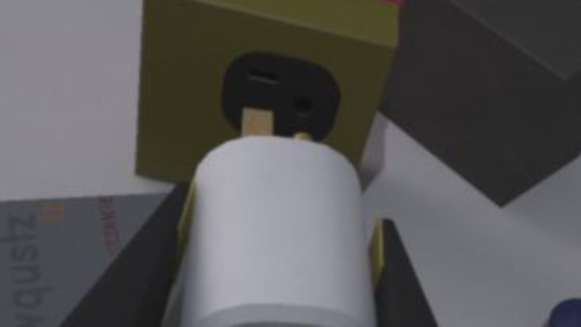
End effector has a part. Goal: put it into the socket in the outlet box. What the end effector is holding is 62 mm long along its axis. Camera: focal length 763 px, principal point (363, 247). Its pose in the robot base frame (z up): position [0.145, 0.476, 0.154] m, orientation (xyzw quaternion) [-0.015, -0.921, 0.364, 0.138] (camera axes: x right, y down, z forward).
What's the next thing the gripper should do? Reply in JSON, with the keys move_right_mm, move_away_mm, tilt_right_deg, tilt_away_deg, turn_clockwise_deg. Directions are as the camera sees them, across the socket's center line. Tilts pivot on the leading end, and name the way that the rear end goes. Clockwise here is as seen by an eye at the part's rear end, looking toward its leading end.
{"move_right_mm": -0.6, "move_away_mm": 8.0, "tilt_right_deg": -7, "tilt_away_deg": -1, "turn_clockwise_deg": 1}

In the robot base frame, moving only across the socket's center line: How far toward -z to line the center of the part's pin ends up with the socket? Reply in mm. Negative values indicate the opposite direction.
8

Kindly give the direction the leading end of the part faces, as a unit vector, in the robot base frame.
[-0.04, -1.00, 0.01]

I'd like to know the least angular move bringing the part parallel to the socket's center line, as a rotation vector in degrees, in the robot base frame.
[0, 0, -7]

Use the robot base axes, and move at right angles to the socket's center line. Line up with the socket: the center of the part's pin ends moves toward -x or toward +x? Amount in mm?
0 mm
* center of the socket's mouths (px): (280, 101)
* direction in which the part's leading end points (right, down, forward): [-0.09, -0.74, 0.67]
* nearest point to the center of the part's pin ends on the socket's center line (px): (269, 162)
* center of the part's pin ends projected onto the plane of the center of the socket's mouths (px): (287, 76)
